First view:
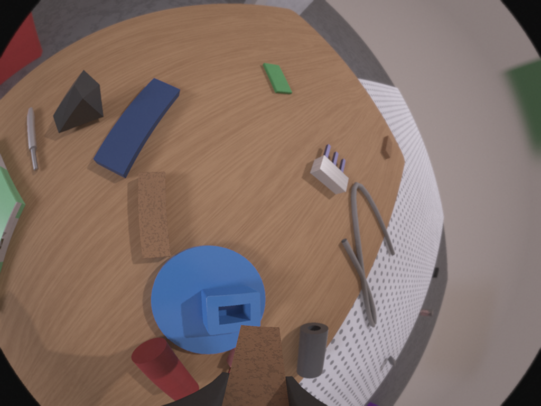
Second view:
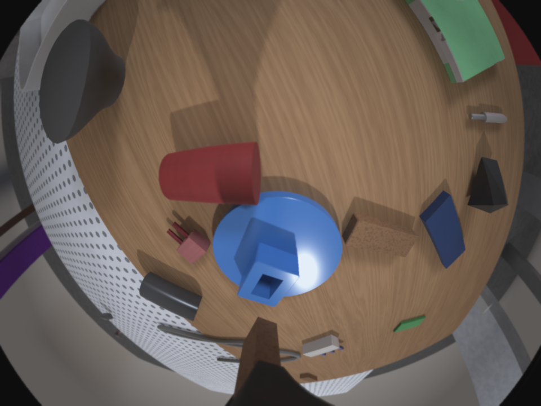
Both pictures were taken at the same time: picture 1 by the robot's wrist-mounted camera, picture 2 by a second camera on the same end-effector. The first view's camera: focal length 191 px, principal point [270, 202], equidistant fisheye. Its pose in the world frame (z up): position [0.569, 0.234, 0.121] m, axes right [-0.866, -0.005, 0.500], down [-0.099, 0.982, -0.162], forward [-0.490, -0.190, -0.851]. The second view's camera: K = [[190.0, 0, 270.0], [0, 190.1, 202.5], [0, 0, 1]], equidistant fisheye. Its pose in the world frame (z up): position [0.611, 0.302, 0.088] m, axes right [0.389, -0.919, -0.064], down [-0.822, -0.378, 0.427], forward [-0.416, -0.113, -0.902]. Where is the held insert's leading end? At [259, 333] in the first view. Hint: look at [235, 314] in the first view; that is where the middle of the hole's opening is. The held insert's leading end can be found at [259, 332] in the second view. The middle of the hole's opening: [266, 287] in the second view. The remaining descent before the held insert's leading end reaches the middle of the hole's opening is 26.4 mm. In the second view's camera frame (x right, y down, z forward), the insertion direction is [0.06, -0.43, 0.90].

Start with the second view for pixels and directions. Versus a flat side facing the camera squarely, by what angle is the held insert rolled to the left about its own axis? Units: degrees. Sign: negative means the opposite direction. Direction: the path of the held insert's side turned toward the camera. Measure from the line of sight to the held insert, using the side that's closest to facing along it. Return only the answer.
-21

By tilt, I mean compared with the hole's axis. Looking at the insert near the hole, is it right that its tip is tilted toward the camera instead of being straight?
No

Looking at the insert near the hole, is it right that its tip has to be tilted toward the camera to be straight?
Yes

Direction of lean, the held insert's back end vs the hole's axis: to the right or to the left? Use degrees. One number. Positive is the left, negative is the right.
-2
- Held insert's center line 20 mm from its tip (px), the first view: [258, 362]
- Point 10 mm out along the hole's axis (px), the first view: [241, 320]
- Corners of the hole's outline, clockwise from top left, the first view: [218, 306], [250, 303], [250, 320], [219, 324]
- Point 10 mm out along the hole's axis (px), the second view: [264, 302]
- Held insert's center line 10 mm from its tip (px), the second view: [258, 346]
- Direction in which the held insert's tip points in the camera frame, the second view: [-0.02, 0.07, 1.00]
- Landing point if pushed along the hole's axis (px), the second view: [264, 289]
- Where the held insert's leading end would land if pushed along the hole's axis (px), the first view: [238, 313]

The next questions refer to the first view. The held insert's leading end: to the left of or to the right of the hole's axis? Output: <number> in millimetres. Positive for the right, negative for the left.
+1.9

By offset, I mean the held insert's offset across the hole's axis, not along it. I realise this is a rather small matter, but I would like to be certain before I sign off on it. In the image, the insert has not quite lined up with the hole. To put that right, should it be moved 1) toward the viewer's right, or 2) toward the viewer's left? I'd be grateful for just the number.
2
